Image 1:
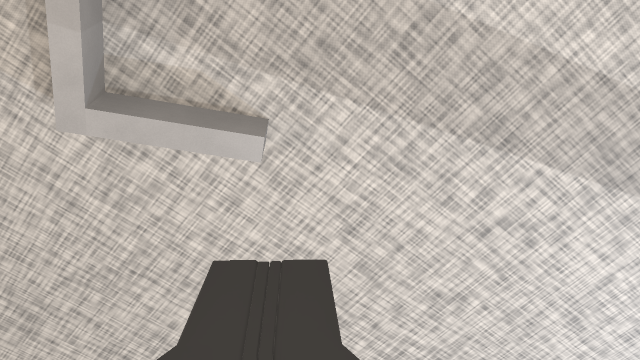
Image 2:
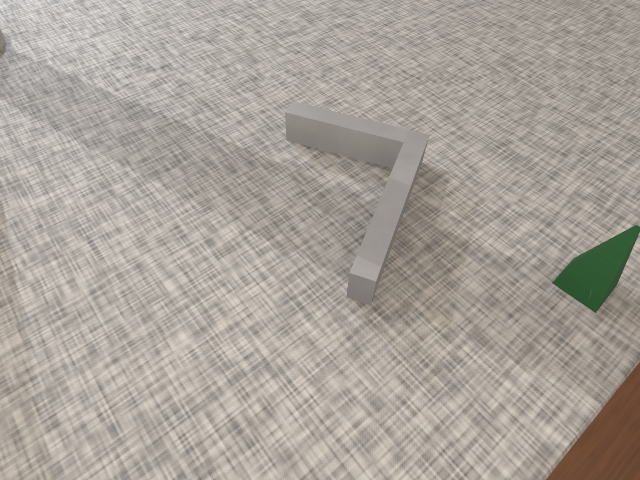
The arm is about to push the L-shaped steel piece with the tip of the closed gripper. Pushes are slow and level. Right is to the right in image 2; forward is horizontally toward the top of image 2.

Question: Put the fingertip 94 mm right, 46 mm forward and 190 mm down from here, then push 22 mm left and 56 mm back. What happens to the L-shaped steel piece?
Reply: It slides, and turns counterclockwise by about 15° (seen from above).
